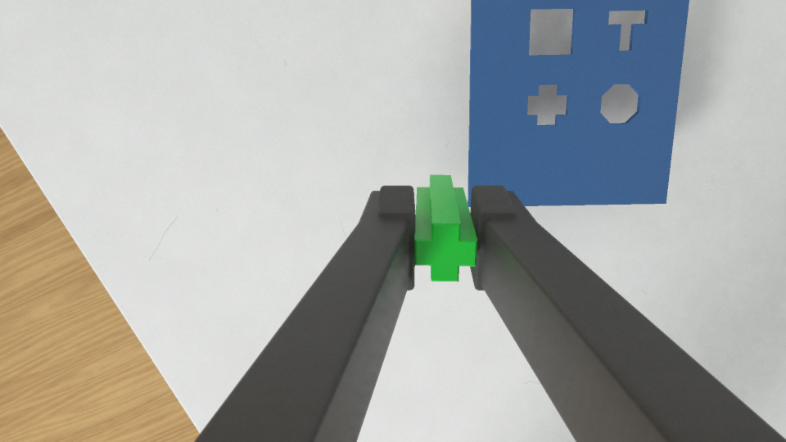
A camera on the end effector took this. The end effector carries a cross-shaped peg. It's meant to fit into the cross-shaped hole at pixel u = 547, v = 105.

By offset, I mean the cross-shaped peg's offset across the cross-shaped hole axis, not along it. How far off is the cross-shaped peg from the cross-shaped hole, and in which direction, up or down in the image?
21.0 mm down

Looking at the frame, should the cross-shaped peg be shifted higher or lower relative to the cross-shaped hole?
Higher

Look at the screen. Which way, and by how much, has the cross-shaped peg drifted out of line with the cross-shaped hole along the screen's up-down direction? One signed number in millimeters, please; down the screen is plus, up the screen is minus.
+21.0 mm

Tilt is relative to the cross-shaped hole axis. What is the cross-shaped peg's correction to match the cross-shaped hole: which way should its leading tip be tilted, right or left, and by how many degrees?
Left, 2 degrees

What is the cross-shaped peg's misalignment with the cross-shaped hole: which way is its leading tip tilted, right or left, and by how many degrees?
Right, 2 degrees

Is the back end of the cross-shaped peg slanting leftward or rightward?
It slants leftward.

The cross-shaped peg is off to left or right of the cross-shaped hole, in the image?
Left
